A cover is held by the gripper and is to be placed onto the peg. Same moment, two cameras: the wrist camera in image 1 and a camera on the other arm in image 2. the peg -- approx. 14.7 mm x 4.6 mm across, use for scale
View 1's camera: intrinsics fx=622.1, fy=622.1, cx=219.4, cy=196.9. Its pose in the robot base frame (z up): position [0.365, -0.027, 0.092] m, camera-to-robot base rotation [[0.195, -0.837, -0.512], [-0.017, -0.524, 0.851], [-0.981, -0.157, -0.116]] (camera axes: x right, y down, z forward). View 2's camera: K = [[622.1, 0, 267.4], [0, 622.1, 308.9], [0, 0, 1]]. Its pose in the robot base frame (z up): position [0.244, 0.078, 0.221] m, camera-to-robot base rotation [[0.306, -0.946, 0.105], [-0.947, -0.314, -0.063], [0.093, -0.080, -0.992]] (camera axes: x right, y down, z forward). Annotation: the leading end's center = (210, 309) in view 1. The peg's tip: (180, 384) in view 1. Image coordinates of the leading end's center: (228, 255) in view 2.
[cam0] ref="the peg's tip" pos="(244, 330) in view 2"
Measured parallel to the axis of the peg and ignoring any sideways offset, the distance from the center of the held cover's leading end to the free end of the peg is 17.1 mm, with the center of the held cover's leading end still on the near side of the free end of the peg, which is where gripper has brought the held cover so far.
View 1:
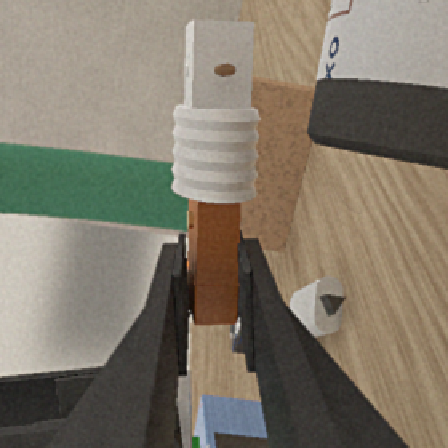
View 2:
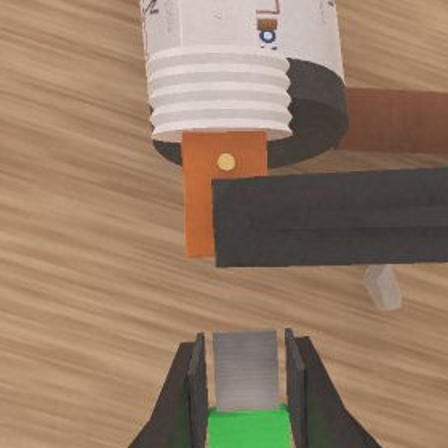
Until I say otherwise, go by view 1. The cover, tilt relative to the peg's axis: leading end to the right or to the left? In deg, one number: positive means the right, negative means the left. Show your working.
Leading end at (210, 309)
50 mm back along its center line: (216, 89)
If it were straight, that would be at (207, 89)
The difference has a component of 9.2 px to the right
At about 4.62 px/mm, that's 9.2 / 4.62 = 2.0 mm
Its tail end leans asin(2.0 / 50) = 2° that way, so its leading end points to the left
Answer: -2
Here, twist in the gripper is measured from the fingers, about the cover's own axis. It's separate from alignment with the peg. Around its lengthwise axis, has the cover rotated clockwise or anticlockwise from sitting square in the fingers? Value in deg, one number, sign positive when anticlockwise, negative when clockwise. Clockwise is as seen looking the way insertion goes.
7
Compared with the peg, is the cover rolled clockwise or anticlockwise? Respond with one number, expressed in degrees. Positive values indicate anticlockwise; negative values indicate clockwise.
7
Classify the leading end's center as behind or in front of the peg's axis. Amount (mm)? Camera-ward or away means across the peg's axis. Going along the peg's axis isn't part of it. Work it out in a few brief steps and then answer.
View 1: leading end at (210, 309), peg at (180, 384)
View 2: leading end at (228, 255), peg at (244, 330)
Let g be the gap along the axis, d the offset away from view 1's camera, and s the offset to the right in view 1
s ≈ 7.2 mm
In view 1 it looks 16.4 mm out along the axis: 0.89 g + 0.46 d - 0.01 s = 16.4
In view 2 it looks -2.9 mm across the axis (right is positive): -1.0 d - 0.02 s = -2.9
Solving: g = 17.1 mm, d = 2.8 mm
Answer: 2.8 mm behind
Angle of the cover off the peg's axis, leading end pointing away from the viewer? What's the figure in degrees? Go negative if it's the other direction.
0
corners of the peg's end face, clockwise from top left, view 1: (171, 370), (190, 369), (189, 400), (168, 400)
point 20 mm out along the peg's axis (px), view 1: (178, 302)
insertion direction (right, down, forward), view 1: [0.01, 0.98, 0.19]
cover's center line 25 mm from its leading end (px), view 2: (223, 149)
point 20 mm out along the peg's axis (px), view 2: (240, 243)
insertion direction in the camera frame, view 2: [0.04, 0.99, 0.11]
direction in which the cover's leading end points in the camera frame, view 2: [0.05, 1.00, 0.07]
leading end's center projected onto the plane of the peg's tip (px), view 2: (232, 326)
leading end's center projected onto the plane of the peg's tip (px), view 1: (211, 377)
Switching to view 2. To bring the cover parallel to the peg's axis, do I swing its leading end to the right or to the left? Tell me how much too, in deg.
0 degrees
